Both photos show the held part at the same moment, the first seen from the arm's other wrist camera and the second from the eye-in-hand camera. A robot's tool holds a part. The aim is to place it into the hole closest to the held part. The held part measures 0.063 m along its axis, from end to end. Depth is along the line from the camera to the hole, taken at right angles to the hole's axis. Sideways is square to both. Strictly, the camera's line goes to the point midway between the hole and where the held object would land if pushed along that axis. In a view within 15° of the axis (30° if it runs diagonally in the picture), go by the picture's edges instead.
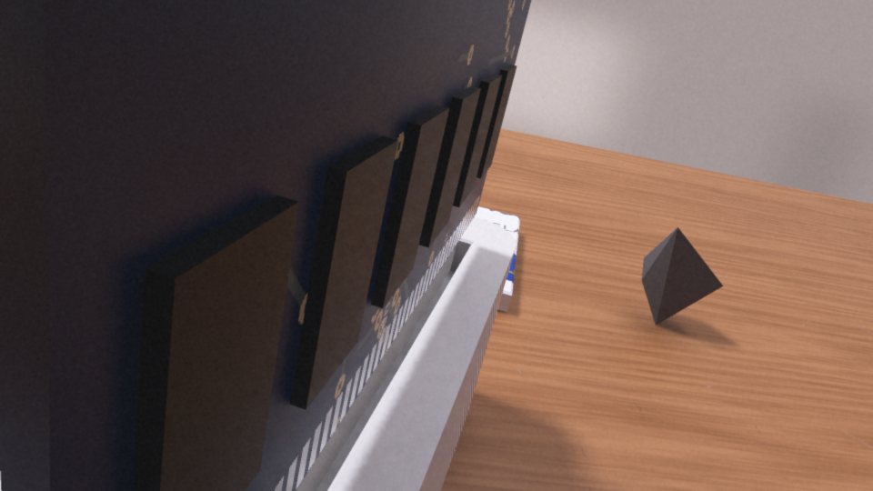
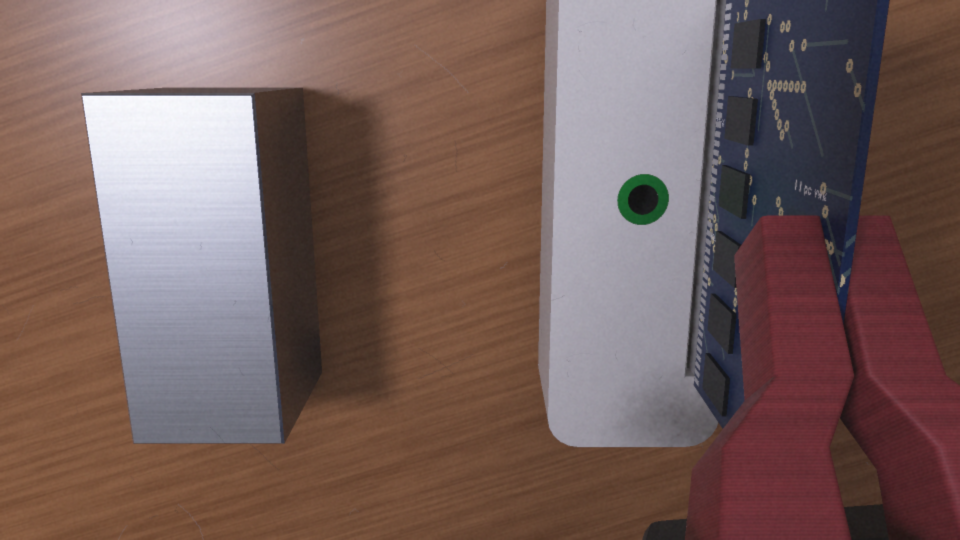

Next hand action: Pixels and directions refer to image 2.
It's lined up and straight, so guide it straight in.
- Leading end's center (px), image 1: [386, 338]
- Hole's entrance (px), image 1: [378, 379]
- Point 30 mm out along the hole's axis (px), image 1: [441, 88]
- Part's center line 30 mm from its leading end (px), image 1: [454, 26]
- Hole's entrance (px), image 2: [705, 199]
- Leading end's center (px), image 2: [712, 204]
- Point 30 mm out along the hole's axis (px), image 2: [750, 226]
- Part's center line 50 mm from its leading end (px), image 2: [805, 259]
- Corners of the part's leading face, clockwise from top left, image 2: [725, 6], [733, 6], [700, 376], [694, 376]
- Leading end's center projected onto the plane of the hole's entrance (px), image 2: [705, 200]
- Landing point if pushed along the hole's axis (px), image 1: [377, 380]

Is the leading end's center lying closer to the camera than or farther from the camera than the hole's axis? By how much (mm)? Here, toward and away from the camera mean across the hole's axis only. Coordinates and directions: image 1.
Closer, 0.1 mm
